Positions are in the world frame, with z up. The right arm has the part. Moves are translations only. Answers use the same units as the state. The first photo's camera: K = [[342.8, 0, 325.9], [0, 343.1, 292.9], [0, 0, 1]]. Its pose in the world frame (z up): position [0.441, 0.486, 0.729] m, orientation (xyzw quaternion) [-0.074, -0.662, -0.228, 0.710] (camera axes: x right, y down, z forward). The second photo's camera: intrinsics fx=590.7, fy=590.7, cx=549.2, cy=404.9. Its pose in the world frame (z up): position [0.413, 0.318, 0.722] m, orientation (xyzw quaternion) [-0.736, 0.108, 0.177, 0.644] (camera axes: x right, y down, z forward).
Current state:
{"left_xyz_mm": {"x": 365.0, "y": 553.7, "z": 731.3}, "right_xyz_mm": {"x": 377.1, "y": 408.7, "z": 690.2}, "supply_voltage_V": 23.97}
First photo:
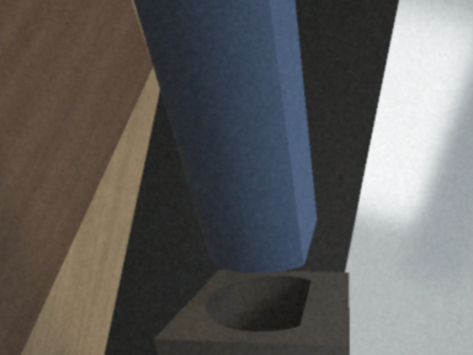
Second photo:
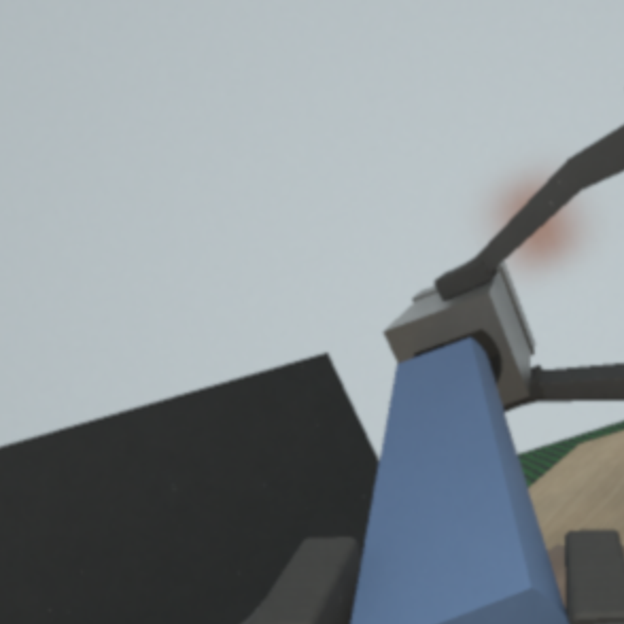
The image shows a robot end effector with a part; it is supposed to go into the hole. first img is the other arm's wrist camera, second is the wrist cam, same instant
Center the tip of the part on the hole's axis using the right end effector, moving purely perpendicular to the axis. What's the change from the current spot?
{"x": 2.2, "y": 0.4, "z": -1.6}
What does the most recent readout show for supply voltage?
23.97 V
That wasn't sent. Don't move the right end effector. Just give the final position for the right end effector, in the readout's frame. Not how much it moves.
{"x": 377.1, "y": 408.7, "z": 690.2}
